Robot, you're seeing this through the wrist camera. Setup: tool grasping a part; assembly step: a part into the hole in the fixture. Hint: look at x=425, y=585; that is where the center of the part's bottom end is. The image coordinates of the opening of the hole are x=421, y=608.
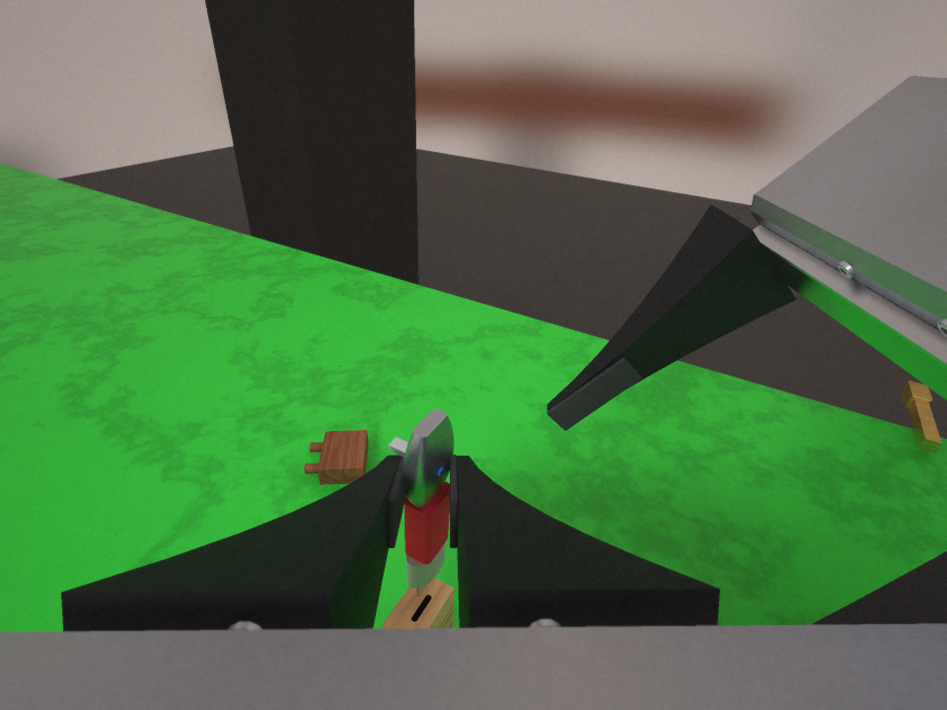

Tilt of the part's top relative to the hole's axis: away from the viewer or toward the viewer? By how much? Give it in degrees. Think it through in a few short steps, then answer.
Tip at x=425, y=585
50 mm back along its center line: x=428, y=492
If it were straight, that would be at x=424, y=489
The difference has a component of 3.6 px toward the viewer
At about 2.44 px/mm, that's 3.6 / 2.44 = 1.5 mm
Its top leans asin(1.5 / 50) = 2° that way, so its tip points away from the viewer
Answer: Toward, 2°

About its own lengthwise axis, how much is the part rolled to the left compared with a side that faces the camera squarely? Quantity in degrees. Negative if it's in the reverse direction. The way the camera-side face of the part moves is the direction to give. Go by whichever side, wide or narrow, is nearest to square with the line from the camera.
+32

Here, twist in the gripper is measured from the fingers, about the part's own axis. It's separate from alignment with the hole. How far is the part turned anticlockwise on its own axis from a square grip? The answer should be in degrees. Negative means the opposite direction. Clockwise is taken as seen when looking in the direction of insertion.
-30

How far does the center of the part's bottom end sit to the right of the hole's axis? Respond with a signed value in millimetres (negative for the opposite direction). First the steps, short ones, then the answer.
Tip at x=425, y=585, hole at x=421, y=608
Gap along the axis ≈ 12.4 mm
Pushed straight in, it lands at x=425, y=604
Its miss has a component of 4.3 px to the right
Scale that way ≈ 2.67 px/mm
Offset = 4.3 / 2.67 = 1.6 mm
Answer: +1.6

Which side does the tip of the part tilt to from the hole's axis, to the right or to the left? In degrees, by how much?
Left, 1°

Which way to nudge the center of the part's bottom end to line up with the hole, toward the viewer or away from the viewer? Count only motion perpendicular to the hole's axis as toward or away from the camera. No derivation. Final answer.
Toward

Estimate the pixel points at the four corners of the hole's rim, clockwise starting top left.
x=427, y=593, x=432, y=596, x=415, y=622, x=410, y=619

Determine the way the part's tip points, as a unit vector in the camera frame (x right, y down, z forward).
[-0.07, 0.82, 0.56]
